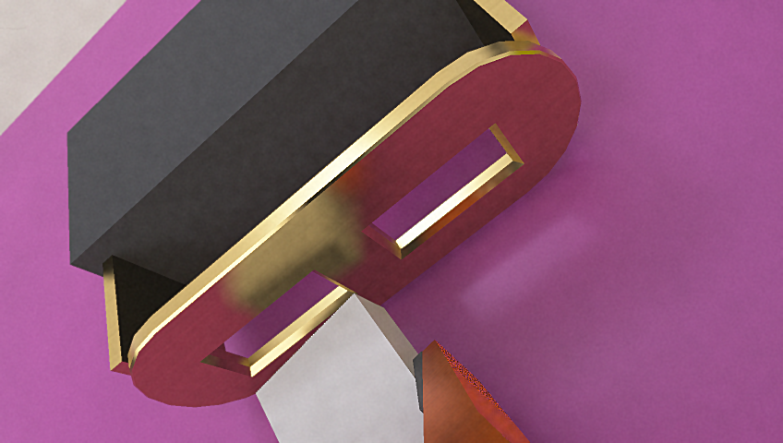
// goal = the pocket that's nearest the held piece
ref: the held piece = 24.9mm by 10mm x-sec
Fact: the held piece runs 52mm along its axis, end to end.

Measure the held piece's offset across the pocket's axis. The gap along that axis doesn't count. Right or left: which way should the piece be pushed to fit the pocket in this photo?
It should be pushed to the left.

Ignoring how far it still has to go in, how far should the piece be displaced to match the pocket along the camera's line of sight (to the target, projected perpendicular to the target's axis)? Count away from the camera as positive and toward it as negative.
+1.0 mm

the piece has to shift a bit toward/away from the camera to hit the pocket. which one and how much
away, 1.0 mm

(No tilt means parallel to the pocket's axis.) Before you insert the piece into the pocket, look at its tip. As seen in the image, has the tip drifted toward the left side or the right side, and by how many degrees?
The left side, 9 degrees

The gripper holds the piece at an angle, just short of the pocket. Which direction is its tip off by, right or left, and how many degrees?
Left, 9 degrees

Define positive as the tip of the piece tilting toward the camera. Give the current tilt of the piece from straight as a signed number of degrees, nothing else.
-2
